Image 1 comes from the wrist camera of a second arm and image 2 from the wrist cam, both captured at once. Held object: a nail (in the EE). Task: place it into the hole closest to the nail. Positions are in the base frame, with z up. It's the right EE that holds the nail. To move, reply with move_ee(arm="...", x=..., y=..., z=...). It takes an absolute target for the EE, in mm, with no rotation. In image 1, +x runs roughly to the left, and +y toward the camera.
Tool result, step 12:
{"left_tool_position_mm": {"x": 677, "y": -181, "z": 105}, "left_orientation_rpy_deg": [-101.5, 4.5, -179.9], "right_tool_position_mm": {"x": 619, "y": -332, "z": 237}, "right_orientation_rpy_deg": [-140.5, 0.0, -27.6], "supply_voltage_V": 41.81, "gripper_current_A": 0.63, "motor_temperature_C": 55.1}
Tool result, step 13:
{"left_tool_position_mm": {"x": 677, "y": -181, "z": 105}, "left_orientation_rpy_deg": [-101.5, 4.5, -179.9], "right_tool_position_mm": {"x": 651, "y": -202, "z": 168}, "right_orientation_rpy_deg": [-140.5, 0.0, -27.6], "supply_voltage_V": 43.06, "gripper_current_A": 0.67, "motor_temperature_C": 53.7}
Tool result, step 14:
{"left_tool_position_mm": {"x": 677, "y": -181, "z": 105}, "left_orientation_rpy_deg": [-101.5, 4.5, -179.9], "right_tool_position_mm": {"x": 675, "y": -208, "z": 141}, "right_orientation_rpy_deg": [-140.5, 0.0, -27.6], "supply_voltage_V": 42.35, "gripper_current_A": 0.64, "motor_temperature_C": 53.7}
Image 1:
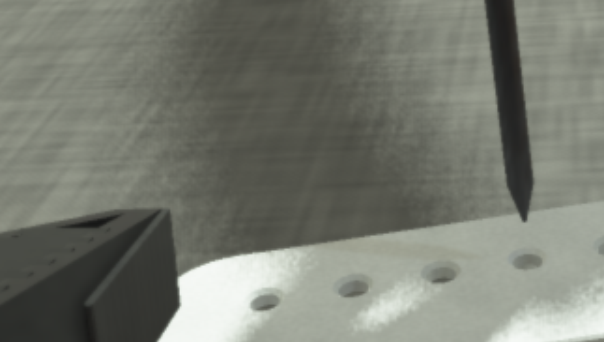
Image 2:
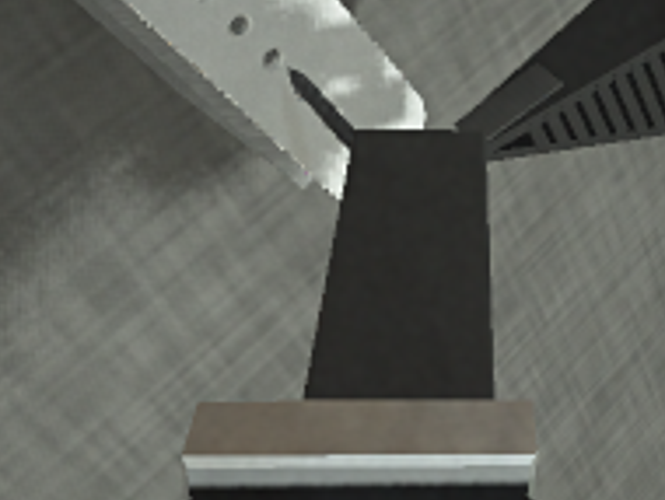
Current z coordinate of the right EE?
141
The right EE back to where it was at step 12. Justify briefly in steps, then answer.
Now at {"x": 675, "y": -208, "z": 141}
Move by {"x": -56, "y": -124, "z": 96}
x: 675 - 56 = 619
y: -208 - 124 = -332
z: 141 + 96 = 237
Answer: move_ee(arm="right", x=619, y=-332, z=237)
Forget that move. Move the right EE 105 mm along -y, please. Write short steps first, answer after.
Now at {"x": 675, "y": -208, "z": 141}
Move by {"x": 0, "y": -105, "z": 0}
x: 675 + 0 = 675
y: -208 - 105 = -313
z: 141 + 0 = 141
Answer: move_ee(arm="right", x=675, y=-313, z=141)
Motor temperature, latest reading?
53.7 C
